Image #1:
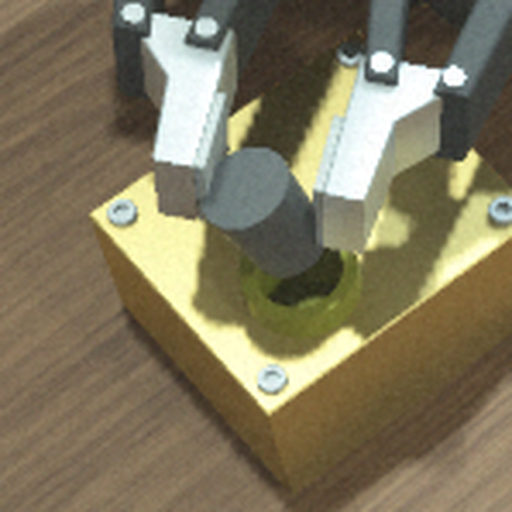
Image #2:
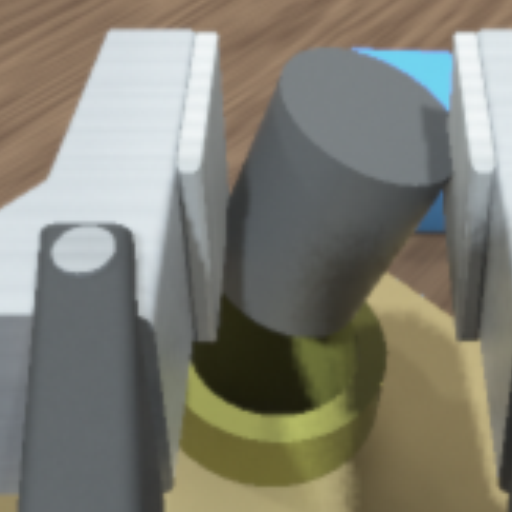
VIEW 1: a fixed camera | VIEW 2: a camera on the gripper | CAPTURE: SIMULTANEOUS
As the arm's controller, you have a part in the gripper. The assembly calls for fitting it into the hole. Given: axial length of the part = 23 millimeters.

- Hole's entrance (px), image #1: (298,268)
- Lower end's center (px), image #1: (290,242)
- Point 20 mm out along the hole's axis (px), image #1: (285,220)
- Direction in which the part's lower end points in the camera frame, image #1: [0.28, 0.48, 0.83]
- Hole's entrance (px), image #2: (274,343)
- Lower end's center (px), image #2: (285,271)
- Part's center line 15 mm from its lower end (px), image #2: (342,169)
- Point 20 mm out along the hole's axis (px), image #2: (292,211)
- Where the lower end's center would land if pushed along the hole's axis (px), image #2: (276,342)
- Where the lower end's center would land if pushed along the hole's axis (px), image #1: (297,268)

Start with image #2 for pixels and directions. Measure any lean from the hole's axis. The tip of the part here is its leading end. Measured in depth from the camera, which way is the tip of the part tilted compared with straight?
Toward the camera

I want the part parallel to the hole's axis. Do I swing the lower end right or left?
Right

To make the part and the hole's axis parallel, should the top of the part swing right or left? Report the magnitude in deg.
16.1° left
